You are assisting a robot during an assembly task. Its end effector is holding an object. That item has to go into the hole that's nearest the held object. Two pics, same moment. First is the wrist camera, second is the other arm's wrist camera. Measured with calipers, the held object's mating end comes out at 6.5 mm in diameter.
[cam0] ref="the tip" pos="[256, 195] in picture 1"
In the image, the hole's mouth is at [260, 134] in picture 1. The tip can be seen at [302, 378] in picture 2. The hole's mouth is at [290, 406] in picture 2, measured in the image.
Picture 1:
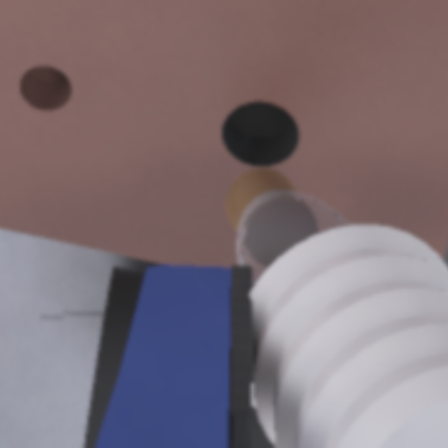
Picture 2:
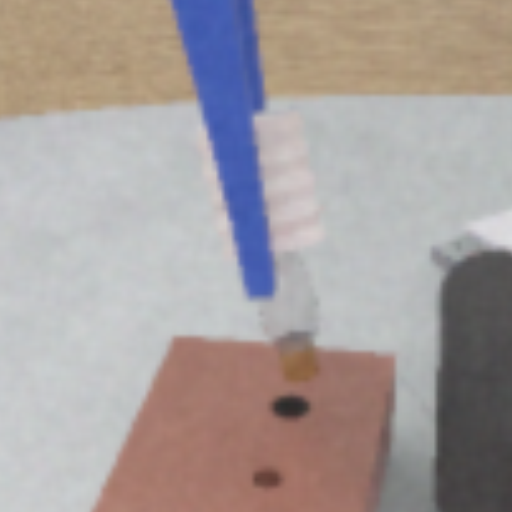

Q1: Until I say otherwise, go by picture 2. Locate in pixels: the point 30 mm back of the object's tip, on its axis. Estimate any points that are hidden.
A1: [267, 216]

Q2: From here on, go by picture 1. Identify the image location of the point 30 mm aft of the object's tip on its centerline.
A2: [372, 369]

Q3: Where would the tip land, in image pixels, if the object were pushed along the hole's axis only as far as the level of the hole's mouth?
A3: [258, 153]

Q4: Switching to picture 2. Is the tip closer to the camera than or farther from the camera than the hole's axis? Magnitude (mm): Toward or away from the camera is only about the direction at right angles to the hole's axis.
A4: Closer, 0.1 mm

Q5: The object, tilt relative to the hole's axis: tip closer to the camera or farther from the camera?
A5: Closer

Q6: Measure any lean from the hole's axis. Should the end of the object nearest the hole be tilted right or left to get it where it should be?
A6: left

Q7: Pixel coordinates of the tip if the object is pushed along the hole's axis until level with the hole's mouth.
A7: [302, 406]

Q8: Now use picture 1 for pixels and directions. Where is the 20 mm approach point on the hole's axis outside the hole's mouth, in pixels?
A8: [251, 270]

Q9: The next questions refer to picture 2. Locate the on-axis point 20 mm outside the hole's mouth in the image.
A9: [287, 315]

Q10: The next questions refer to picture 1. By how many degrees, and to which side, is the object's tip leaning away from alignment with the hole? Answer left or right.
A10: 18 degrees, left
